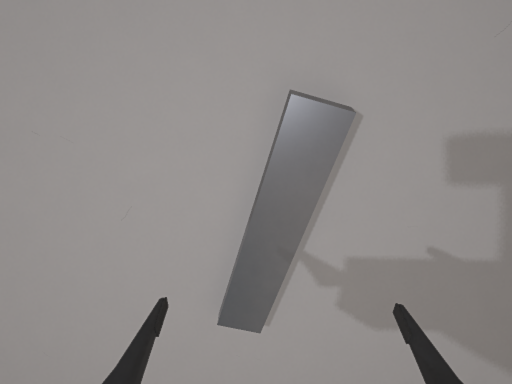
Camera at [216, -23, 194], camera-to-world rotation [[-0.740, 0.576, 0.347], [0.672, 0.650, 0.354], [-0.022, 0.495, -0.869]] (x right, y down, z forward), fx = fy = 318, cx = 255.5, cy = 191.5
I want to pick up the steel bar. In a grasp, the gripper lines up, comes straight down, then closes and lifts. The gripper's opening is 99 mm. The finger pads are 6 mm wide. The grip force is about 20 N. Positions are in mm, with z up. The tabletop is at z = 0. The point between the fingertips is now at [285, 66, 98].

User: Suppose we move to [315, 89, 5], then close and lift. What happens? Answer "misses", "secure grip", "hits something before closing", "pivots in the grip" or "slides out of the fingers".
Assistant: secure grip
